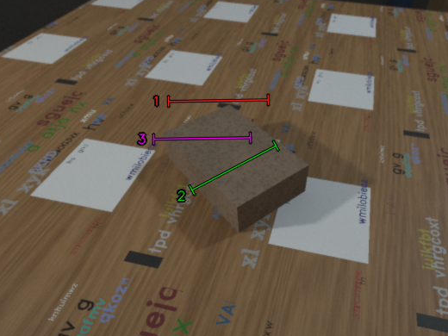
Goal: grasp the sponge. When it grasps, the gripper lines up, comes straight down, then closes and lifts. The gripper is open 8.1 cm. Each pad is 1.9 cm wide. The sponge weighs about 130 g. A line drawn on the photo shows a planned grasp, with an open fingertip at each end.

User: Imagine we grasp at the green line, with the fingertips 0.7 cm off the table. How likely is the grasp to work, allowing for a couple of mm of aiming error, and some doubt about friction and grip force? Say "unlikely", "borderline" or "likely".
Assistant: likely
